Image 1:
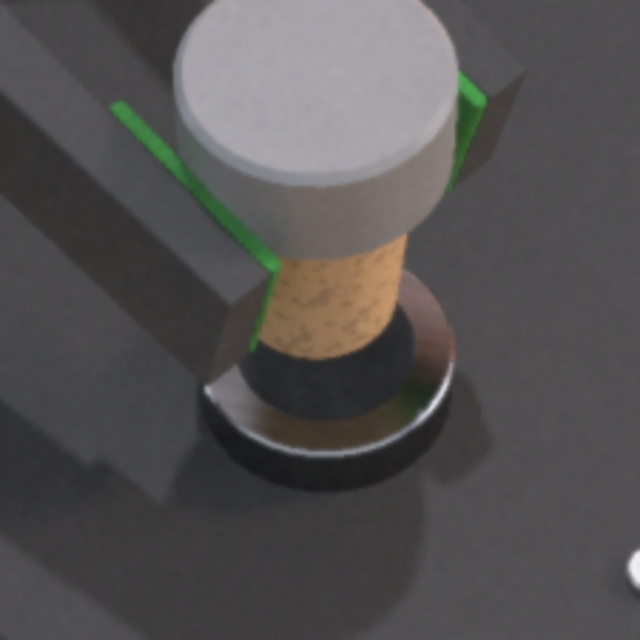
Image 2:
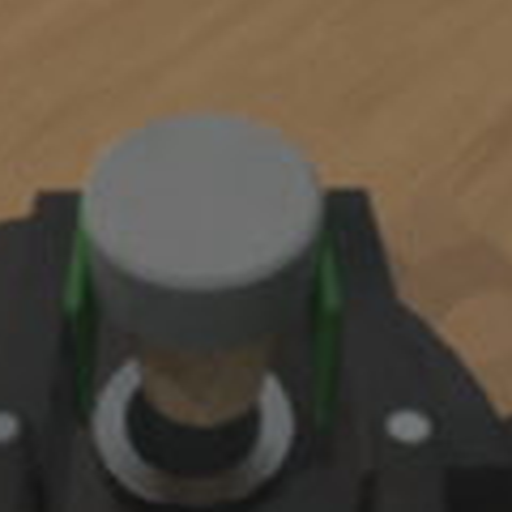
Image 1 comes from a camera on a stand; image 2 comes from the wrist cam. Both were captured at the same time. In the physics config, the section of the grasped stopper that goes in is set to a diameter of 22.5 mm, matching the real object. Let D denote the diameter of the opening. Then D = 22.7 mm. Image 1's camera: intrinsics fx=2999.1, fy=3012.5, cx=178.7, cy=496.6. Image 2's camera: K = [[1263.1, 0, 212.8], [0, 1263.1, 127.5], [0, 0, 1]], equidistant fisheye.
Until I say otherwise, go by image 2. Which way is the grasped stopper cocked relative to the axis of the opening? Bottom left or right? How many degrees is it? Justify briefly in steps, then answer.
Bottom at [202, 373]
30 mm back along its center line: [202, 247]
If it were straight, that would be at [202, 247]
The difference has a component of 0.0 px right
At about 7.33 px/mm, that's 0.0 / 7.33 = 0.0 mm
Its rear end leans asin(0.0 / 30) = 0° that way
Final answer: 0 degrees
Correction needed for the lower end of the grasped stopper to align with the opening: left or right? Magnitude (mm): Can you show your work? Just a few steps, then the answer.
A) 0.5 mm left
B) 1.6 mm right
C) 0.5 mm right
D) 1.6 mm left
Bottom at [202, 373], opening at [192, 419]
Gap along the axis ≈ 12.9 mm
Pushed straight in, it lands at [202, 418]
Its miss has a component of 9.8 px right
Scale that way ≈ 6.15 px/mm
Offset = 9.8 / 6.15 = 1.6 mm
Final answer: D
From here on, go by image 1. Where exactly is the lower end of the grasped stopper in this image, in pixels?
[316, 292]
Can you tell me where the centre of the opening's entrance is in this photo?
[325, 346]
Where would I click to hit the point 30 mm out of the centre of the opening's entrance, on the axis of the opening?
[325, 197]
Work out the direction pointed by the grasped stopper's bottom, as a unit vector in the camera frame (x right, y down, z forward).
[0.04, 0.54, 0.84]
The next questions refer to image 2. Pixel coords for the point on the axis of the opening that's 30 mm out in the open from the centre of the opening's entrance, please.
[191, 306]
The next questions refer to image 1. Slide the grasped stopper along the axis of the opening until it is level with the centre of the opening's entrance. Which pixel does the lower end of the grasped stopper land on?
[317, 354]
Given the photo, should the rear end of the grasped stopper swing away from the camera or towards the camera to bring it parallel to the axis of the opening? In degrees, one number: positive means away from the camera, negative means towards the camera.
0
